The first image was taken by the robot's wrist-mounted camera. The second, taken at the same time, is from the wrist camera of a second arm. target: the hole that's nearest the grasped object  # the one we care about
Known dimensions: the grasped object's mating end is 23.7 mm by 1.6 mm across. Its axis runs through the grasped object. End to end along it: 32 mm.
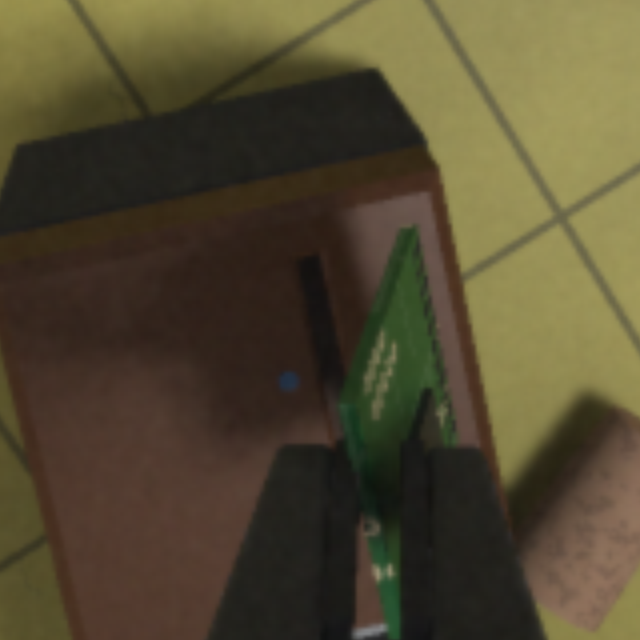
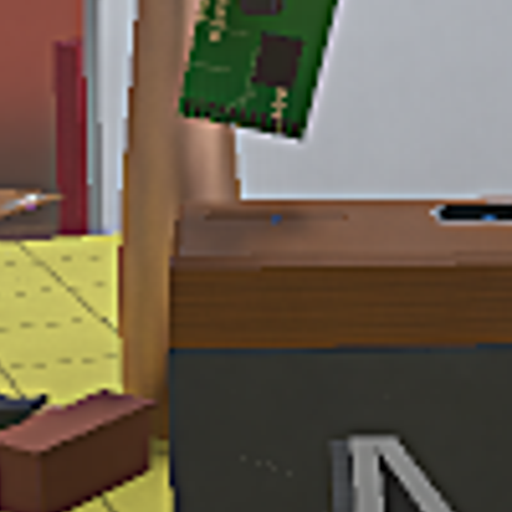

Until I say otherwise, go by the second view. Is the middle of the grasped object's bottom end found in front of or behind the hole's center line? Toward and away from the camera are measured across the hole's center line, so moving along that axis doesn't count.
behind
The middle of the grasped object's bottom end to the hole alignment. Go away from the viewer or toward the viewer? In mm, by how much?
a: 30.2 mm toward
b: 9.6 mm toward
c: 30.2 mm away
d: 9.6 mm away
b
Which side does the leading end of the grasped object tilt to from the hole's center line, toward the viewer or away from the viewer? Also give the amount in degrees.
19° away
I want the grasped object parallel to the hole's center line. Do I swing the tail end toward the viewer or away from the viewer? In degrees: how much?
19° away
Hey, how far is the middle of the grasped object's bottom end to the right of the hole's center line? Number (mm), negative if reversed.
-6.2
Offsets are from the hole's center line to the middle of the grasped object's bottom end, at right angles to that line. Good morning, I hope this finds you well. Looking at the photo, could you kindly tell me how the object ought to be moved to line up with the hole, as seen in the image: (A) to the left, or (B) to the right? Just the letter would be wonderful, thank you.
B
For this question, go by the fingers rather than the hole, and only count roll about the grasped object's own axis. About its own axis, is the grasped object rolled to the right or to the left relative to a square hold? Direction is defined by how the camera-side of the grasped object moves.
right
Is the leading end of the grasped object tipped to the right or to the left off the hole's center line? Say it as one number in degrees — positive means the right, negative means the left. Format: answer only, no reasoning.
-12
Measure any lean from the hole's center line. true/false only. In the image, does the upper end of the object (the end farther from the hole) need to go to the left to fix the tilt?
true
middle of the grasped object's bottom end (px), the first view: (430, 332)
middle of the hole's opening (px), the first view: (332, 370)
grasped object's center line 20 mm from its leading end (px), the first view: (395, 448)
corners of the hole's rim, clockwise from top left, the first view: (296, 260), (319, 254), (367, 478), (344, 483)
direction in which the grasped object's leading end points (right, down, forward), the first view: [0.17, -0.44, 0.88]
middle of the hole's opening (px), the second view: (275, 215)
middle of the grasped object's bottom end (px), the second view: (240, 126)
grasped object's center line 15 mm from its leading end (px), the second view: (257, 53)
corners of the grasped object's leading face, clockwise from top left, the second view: (177, 111), (303, 137), (303, 141), (176, 115)
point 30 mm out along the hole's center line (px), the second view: (274, 48)
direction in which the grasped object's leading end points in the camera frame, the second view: [-0.21, 0.85, 0.48]
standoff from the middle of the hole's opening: 14.7 mm
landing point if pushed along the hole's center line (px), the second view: (241, 204)
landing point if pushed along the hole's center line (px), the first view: (412, 294)
